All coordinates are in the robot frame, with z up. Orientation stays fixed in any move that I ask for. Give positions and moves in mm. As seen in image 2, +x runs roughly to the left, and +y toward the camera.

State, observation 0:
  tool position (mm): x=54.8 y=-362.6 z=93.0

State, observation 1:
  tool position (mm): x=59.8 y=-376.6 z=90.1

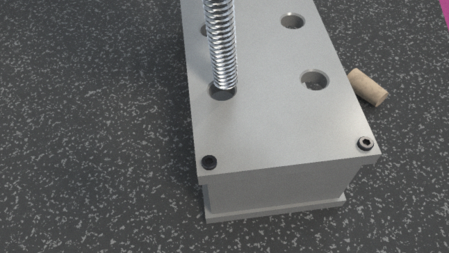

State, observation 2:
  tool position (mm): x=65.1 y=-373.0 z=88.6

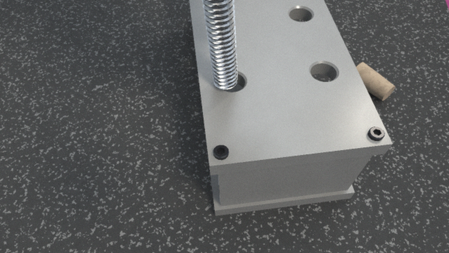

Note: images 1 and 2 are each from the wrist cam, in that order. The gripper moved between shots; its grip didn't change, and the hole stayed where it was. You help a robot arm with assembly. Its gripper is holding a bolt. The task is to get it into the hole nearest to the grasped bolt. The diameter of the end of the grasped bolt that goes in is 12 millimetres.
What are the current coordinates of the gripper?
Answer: x=65.1 y=-373.0 z=88.6

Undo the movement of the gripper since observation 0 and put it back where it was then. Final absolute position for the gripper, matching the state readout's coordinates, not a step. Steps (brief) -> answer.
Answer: Now at x=65.1 y=-373.0 z=88.6
Move by x=-10.3 y=10.4 z=4.4
x: 65.1 - 10.3 = 54.8
y: -373.0 + 10.4 = -362.6
z: 88.6 + 4.4 = 93.0
So: x=54.8 y=-362.6 z=93.0

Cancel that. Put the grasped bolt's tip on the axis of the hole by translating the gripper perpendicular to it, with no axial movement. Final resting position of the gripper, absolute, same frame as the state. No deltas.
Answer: x=61.9 y=-374.6 z=88.6
